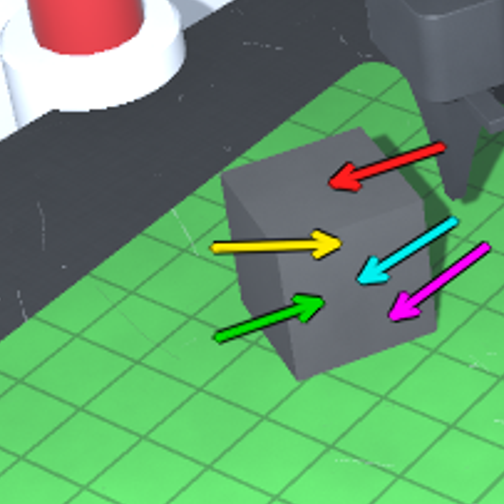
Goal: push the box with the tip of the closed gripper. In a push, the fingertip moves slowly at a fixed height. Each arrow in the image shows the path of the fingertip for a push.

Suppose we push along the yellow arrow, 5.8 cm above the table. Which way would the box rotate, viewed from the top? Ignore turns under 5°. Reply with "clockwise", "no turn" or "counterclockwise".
counterclockwise
